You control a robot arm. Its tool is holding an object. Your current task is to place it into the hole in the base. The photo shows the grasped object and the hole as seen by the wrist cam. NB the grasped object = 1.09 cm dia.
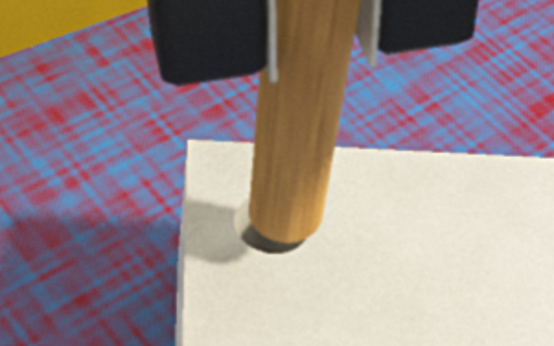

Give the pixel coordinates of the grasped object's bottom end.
(285,211)
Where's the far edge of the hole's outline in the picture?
(278,193)
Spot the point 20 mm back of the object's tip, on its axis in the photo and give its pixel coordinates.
(297,119)
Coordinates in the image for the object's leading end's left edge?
(249,205)
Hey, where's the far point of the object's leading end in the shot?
(291,183)
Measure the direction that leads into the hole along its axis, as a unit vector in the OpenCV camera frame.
[-0.12, 0.62, 0.77]
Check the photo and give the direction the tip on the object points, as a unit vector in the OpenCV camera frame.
[-0.07, 0.63, 0.78]
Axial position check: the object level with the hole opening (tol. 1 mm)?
no
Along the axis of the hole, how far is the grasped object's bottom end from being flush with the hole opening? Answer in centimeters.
0.9 cm
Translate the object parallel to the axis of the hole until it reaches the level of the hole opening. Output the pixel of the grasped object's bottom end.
(278,247)
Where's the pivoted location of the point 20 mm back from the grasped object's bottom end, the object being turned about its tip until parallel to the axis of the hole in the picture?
(305,120)
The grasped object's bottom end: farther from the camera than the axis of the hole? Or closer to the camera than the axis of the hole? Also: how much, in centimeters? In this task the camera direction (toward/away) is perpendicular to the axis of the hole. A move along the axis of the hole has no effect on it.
0.4 cm closer
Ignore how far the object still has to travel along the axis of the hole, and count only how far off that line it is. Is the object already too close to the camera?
Yes
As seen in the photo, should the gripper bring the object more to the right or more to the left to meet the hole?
It should bring it more to the left.
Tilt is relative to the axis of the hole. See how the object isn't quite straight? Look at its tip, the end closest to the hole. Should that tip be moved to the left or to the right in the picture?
Left
